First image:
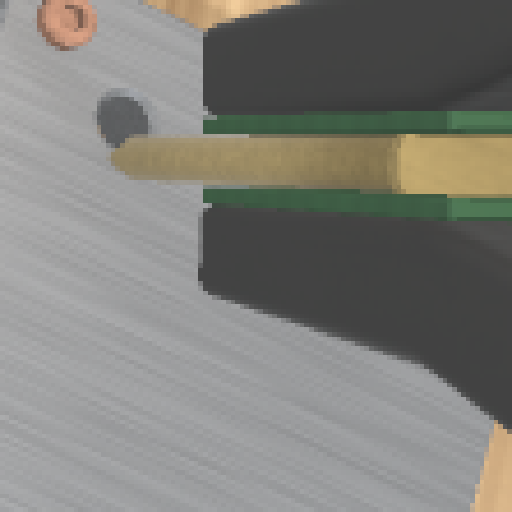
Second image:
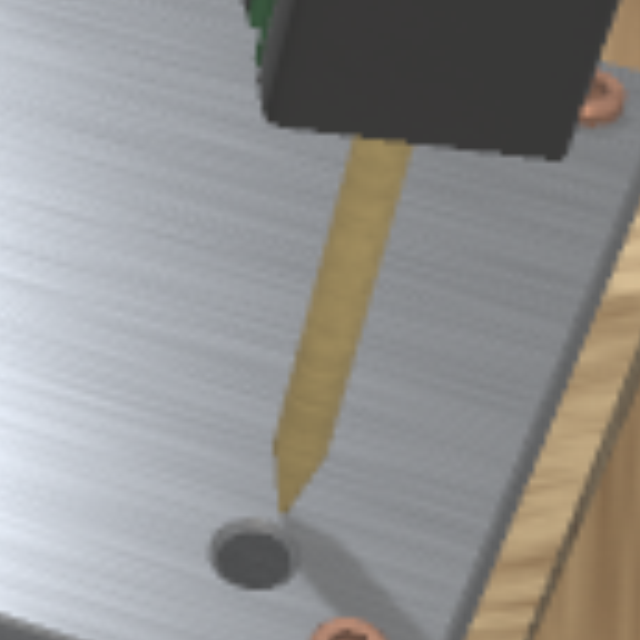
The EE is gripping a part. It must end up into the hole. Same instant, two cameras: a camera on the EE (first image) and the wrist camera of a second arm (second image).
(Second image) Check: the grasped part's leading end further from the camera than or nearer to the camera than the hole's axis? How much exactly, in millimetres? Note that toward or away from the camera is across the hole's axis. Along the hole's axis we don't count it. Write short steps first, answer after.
The second image: tip at (282, 512), hole at (254, 553)
The first image: tip at (110, 157), hole at (127, 121)
Let g be the gap along the axis, d the offset away from the second image's camera, and s the offset to the right in the second image
s ≈ 1.6 mm
In the second image it looks 3.0 mm out along the axis: 0.63 g + 0.78 d - 0.01 s = 3.0
In the first image it looks -2.4 mm out along the axis: 0.57 g - 0.39 d - 0.72 s = -2.4
Solving: g = 0.3 mm, d = 3.6 mm
Answer: Further, 3.6 mm
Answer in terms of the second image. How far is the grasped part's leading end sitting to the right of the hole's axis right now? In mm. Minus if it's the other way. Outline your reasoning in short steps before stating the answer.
Tip at (282, 512), hole at (254, 553)
Gap along the axis ≈ 0.2 mm
Pushed straight in, it lands at (282, 514)
Its miss has a component of 24.0 px to the right
Scale that way ≈ 15.12 px/mm
Offset = 24.0 / 15.12 = 1.6 mm
Answer: 1.6
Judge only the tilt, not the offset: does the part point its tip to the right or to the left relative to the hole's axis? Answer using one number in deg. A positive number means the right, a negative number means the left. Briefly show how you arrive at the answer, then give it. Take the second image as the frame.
Tip at (282, 512)
20 mm back along its center line: (349, 265)
If it were straight, that would be at (304, 305)
The difference has a component of 42.1 px to the right
At about 16.22 px/mm, that's 42.1 / 16.22 = 2.6 mm
Its tail end leans asin(2.6 / 20) = 7° that way, so its tip points to the left
Answer: -7
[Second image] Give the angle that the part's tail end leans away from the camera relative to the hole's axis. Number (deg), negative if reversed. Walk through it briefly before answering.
Tip at (282, 512)
20 mm back along its center line: (349, 265)
If it were straight, that would be at (304, 305)
The difference has a component of 51.2 px further from the camera
At about 11.48 px/mm, that's 51.2 / 11.48 = 4.5 mm
Its tail end leans asin(4.5 / 20) = 13° that way, so its tip points nearer to the camera
Answer: 13
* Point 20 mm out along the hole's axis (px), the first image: (278, 67)
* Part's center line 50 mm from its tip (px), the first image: (462, 165)
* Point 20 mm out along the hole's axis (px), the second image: (273, 348)
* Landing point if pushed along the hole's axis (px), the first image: (109, 158)
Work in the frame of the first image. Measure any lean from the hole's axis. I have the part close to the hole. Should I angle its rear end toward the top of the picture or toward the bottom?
Top
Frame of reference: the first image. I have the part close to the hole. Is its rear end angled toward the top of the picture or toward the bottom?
Bottom
